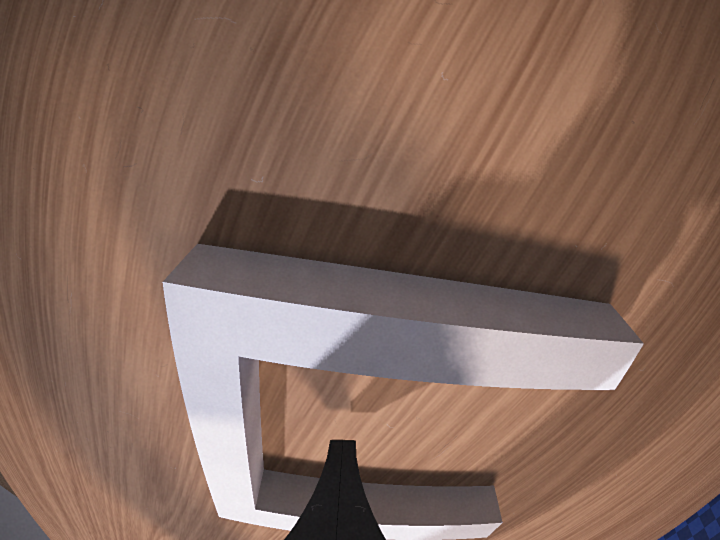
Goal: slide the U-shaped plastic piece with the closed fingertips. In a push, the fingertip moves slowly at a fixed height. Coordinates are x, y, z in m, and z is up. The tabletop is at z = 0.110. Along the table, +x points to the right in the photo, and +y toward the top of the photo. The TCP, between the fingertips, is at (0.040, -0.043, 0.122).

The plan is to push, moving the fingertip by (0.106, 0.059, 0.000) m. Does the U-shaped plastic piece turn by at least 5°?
Yes

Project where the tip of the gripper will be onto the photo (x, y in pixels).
(649, 312)
